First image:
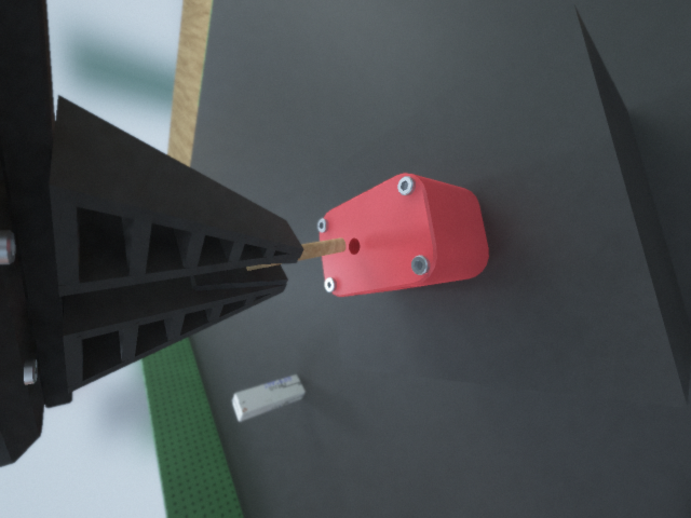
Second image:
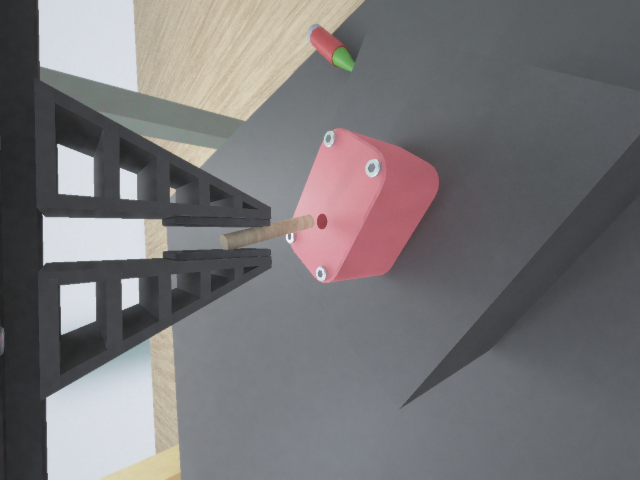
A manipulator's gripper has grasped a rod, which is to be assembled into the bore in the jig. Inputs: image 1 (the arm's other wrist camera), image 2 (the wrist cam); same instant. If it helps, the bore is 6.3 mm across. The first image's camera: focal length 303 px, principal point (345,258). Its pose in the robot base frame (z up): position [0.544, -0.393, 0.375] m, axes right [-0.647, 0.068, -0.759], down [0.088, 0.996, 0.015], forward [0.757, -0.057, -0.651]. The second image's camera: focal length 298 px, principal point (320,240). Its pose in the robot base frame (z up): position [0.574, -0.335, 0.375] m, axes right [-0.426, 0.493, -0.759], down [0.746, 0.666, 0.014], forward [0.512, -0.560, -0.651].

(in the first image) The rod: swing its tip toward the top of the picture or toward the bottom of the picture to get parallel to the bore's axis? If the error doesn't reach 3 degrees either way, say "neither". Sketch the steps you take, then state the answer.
Tip at (342,244)
10 mm back along its center line: (317,249)
If it were straight, that would be at (319,244)
The difference has a component of 4.9 px toward the bottom of the picture
At about 2.91 px/mm, that's 4.9 / 2.91 = 1.7 mm
Its rear end leans asin(1.7 / 10) = 10° that way, so its tip points toward the top of the picture
=> down

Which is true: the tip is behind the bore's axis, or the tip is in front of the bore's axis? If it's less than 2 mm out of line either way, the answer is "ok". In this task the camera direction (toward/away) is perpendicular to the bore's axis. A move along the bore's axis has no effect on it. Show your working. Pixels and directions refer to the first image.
The first image: tip at (342,244), bore at (354,246)
The second image: tip at (309,221), bore at (321,221)
Let g be the gap along the axis, d the offset away from the first image's camera, and s the offset downward in the first image
s ≈ -0.5 mm
In the first image it looks 4.4 mm out along the axis: 0.74 g + 0.67 d = 4.4
In the second image it looks 0.1 mm across the axis (down is positive): 0.7 d + 0.71 s = 0.1
Solving: g = 5.4 mm, d = 0.6 mm
=> ok

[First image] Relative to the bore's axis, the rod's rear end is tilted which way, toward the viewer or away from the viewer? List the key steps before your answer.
Tip at (342,244)
10 mm back along its center line: (317,249)
If it were straight, that would be at (319,244)
The difference has a component of 2.3 px away from the viewer
At about 1.7 px/mm, that's 2.3 / 1.7 = 1.4 mm
Its rear end leans asin(1.4 / 10) = 8° that way, so its tip points toward the viewer
=> away
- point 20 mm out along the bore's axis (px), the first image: (309,245)
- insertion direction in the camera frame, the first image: [0.76, -0.01, 0.65]
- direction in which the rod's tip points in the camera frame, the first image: [0.83, -0.18, 0.53]
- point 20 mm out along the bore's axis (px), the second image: (278,220)
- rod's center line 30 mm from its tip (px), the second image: (237,239)
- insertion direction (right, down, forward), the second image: [0.76, -0.01, 0.65]
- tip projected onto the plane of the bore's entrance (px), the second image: (320,221)
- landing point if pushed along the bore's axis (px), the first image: (353,245)

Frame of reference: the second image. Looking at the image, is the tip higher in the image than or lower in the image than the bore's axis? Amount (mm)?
lower, 0.1 mm
